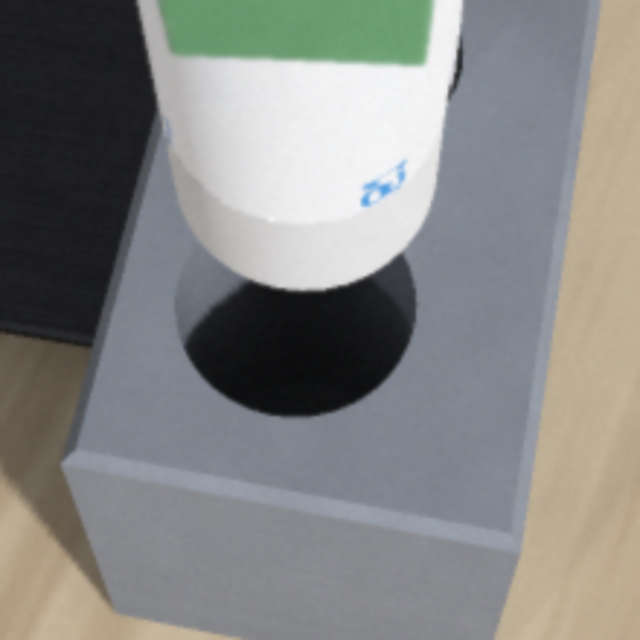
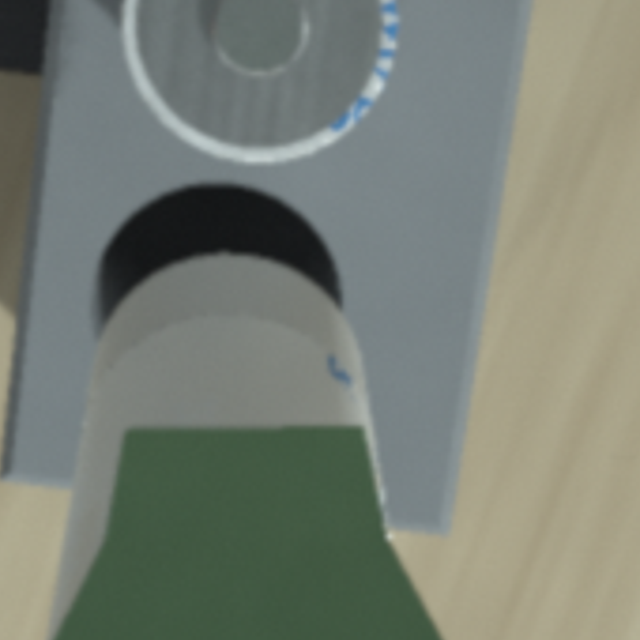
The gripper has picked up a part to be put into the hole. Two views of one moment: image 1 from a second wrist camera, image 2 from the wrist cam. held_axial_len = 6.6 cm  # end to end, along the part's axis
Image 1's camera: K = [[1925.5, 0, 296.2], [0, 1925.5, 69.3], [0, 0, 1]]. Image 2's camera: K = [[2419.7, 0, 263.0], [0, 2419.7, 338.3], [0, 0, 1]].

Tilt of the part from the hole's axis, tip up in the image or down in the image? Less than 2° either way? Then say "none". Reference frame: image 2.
Up
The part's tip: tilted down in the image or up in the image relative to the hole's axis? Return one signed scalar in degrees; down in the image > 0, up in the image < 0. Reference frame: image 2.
-5
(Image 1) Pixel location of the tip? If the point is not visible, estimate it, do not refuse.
(305, 166)
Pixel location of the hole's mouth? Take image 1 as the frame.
(295, 302)
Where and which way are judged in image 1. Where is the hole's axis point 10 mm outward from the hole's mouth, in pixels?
(293, 250)
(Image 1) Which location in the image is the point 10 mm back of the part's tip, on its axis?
(303, 108)
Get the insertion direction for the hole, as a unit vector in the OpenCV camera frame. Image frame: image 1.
[0.01, 0.50, 0.87]
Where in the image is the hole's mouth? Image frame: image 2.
(216, 306)
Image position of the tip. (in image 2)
(227, 383)
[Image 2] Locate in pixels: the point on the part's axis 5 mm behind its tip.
(227, 408)
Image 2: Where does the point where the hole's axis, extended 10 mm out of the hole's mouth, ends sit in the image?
(215, 336)
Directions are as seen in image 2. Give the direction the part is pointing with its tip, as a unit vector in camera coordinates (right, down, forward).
[-0.01, -0.31, 0.95]
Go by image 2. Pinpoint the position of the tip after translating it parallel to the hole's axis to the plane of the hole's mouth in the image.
(229, 306)
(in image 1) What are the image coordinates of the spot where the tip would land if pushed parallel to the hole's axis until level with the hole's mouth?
(307, 302)
